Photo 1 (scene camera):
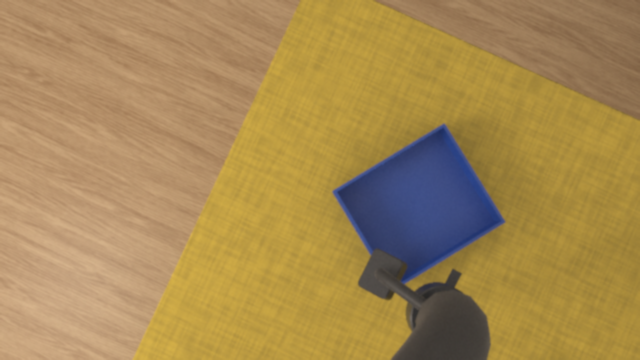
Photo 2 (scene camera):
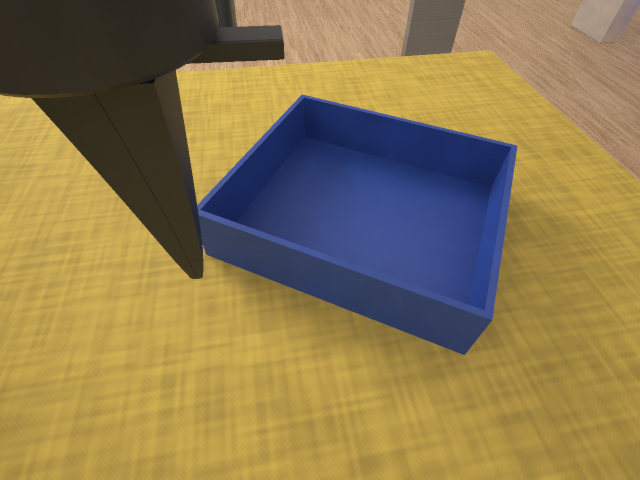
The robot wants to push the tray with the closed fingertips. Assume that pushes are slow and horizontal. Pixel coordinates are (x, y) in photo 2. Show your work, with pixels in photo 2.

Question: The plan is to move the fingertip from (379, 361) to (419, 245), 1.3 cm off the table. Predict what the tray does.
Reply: Center of mass: (365, 206)
Looking along the push, its line passes 4.4 cm right of the center of mass.
Pushing on the right turns it counterclockwise.
Answer: It slides, and turns counterclockwise by about 20° (seen from above).
